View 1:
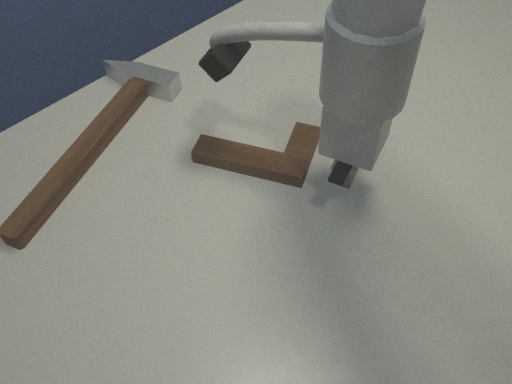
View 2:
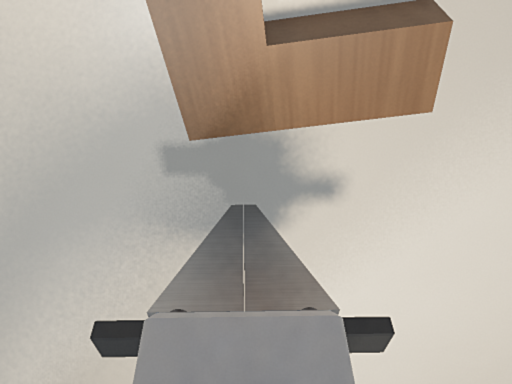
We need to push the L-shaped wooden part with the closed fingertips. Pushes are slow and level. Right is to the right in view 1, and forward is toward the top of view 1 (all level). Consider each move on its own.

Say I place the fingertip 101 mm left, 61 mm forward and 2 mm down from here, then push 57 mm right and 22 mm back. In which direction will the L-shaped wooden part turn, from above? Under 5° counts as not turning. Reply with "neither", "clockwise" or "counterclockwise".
clockwise

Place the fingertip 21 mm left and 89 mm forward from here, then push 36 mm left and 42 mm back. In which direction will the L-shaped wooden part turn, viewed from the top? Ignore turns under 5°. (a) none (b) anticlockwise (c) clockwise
c

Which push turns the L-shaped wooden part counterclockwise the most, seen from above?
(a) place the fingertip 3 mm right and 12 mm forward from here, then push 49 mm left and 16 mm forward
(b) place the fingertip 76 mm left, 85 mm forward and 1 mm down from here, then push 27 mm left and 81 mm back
(b)

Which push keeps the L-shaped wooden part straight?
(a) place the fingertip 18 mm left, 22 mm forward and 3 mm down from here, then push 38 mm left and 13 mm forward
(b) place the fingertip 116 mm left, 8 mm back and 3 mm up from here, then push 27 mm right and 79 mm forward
(a)

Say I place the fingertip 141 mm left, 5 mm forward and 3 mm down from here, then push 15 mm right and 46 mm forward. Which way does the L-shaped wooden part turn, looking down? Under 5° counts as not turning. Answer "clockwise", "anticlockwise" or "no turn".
clockwise

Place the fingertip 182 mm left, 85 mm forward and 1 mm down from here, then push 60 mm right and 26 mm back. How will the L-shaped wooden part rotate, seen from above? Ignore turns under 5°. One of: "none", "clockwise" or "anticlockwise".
none

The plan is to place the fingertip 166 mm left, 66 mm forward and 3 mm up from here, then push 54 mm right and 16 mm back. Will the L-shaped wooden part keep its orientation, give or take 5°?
Yes.

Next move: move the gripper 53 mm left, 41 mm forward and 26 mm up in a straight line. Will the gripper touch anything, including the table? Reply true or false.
false
